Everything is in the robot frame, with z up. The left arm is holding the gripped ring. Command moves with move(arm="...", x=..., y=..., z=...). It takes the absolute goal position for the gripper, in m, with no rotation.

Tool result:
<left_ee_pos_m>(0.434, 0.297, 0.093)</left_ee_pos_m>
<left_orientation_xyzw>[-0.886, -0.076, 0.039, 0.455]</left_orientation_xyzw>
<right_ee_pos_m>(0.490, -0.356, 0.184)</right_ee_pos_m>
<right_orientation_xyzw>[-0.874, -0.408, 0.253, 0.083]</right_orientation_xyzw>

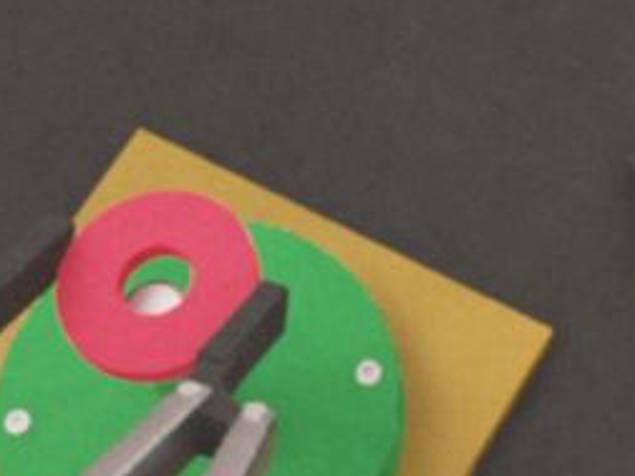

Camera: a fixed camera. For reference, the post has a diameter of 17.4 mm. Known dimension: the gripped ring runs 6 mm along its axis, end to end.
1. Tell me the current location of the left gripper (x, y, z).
(0.434, 0.297, 0.093)
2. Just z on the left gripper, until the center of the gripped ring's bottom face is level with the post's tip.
move(arm="left", x=0.434, y=0.297, z=0.087)
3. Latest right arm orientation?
[-0.874, -0.408, 0.253, 0.083]
